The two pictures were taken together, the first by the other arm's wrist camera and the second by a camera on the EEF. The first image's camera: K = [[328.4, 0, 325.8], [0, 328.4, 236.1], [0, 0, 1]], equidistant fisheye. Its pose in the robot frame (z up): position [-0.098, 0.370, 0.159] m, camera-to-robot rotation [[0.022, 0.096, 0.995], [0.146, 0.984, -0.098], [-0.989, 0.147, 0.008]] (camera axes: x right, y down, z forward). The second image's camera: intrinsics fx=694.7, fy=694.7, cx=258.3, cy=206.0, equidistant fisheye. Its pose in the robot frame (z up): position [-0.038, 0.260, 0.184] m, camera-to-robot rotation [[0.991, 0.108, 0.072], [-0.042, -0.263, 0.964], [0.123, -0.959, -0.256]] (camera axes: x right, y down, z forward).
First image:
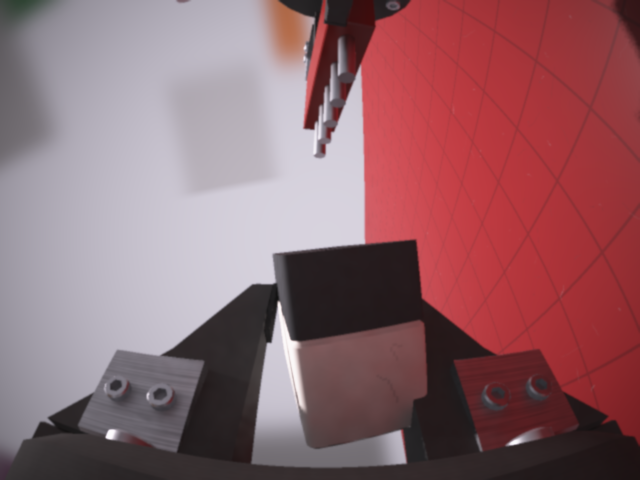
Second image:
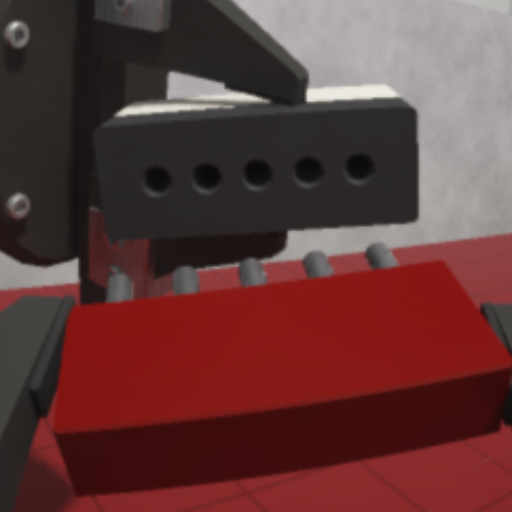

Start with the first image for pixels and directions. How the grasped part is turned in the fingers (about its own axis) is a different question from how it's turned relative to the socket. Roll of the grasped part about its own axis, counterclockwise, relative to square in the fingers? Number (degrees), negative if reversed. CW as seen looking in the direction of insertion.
3
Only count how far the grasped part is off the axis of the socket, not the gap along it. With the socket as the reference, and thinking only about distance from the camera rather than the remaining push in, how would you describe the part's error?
Further from the camera than the target
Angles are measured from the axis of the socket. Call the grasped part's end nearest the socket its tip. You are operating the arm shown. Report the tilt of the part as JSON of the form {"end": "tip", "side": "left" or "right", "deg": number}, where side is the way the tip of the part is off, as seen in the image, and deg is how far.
{"end": "tip", "side": "left", "deg": 8}
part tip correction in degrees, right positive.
8
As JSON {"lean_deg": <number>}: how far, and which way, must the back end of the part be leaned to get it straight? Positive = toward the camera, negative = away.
{"lean_deg": 11}
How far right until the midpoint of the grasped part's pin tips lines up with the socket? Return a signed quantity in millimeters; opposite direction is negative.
-5.1
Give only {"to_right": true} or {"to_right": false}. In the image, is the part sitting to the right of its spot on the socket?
{"to_right": true}
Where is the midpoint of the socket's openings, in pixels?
x=320, y=248
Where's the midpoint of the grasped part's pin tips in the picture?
x=330, y=123
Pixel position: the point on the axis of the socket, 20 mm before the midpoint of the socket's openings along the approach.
x=310, y=153
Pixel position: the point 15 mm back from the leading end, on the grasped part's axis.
x=332, y=72
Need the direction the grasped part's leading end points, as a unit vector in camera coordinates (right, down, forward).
[-0.03, 0.97, -0.22]
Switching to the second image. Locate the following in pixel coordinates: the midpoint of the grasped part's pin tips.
x=250, y=269
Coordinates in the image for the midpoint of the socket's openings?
x=257, y=175
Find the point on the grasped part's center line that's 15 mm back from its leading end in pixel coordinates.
x=269, y=343
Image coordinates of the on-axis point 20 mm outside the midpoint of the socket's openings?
x=251, y=213
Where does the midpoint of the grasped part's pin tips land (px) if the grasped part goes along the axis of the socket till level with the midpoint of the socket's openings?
x=258, y=206
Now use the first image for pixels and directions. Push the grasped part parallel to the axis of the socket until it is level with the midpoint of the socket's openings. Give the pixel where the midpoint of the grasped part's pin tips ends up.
x=345, y=246
